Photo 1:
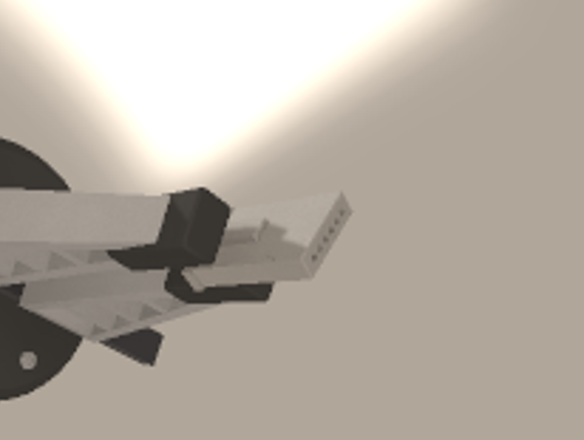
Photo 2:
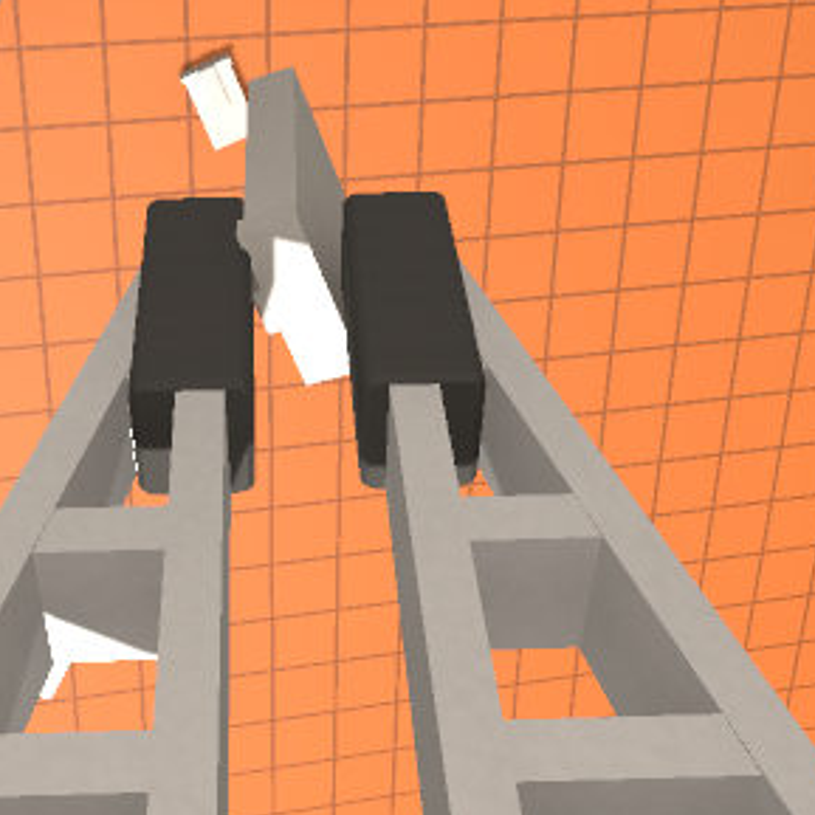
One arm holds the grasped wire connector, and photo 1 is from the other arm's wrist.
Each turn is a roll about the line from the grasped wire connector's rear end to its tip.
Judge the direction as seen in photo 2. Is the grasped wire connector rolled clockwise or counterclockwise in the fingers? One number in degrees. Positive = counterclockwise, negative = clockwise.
19
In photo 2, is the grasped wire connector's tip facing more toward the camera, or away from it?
away
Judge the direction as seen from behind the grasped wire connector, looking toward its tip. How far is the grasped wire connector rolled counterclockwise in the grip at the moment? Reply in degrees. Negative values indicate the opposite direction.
19
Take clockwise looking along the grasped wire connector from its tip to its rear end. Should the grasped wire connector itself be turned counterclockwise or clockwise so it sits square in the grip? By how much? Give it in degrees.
counterclockwise, 19°
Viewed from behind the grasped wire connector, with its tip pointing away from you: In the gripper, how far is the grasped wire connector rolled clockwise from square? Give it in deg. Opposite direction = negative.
-19
